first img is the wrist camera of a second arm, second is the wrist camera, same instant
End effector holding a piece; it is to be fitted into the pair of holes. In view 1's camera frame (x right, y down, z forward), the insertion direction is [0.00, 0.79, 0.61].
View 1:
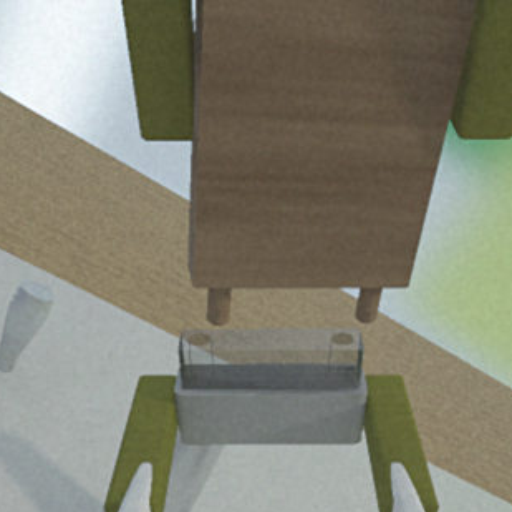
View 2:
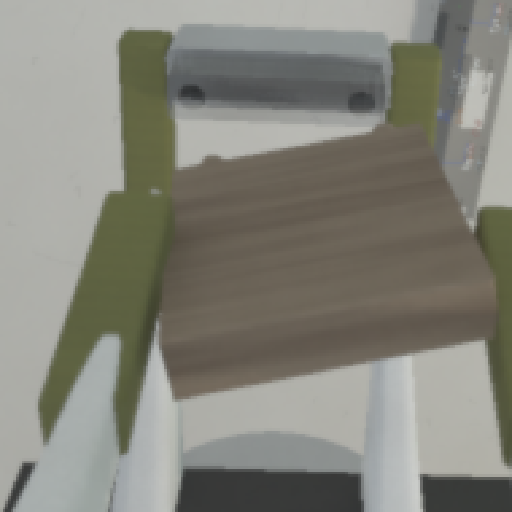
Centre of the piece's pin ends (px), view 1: (293, 320)
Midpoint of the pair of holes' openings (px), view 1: (271, 339)
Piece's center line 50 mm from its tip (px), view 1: (333, 25)
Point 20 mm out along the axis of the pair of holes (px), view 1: (271, 248)
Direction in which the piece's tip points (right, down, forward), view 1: [-0.10, 0.81, 0.58]
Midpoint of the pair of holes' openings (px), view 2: (276, 100)
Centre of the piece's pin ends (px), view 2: (298, 148)
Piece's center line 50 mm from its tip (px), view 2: (324, 294)
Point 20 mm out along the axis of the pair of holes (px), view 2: (269, 147)
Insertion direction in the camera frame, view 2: [-0.02, -0.46, 0.89]
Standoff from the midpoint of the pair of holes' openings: 8 mm
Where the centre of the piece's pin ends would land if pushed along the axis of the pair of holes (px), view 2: (299, 131)
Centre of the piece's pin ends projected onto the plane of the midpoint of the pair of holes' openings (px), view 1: (292, 354)
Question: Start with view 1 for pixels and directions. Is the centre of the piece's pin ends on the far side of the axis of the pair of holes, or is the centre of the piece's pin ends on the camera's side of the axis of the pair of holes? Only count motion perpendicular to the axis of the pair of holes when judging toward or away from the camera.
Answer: Camera's side
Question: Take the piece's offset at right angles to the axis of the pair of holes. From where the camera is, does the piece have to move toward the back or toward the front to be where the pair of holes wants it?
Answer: back
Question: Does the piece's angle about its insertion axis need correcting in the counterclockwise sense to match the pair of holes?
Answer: No.
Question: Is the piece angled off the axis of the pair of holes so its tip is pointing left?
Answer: Yes
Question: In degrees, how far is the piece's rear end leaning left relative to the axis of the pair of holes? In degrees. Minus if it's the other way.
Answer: -6
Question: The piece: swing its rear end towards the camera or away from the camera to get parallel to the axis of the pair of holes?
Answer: Towards
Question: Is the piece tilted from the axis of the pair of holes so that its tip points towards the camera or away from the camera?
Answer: Towards
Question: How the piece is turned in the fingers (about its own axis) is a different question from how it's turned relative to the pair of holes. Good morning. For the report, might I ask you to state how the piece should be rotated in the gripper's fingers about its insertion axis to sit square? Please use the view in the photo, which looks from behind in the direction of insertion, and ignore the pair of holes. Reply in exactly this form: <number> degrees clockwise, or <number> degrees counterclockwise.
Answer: 12 degrees clockwise
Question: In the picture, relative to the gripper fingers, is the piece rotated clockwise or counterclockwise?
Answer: It's rotated counterclockwise.
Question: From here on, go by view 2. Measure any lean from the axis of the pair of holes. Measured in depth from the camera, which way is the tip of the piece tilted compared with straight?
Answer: Away from the camera
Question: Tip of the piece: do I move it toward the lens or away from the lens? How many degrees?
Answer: Toward the lens, 2°
